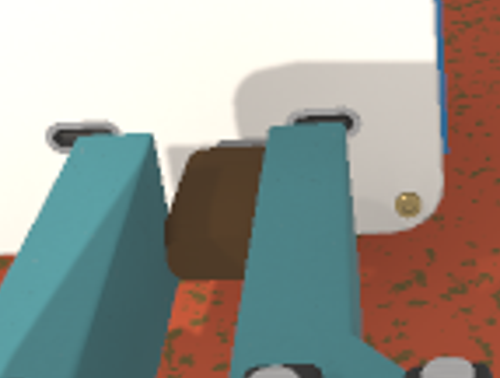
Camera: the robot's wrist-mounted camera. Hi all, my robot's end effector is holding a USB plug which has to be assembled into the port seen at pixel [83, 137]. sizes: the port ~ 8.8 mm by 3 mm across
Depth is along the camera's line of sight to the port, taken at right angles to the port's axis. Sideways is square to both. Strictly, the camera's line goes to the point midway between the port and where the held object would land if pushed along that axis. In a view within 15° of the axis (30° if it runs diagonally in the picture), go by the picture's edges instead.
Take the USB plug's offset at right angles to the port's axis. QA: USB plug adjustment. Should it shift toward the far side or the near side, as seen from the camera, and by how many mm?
Far side, 10 mm
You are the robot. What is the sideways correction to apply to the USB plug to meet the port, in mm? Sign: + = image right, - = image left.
-22 mm
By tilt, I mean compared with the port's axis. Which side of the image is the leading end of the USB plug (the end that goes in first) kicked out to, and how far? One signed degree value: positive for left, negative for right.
-2°
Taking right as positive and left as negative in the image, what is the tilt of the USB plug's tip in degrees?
2°
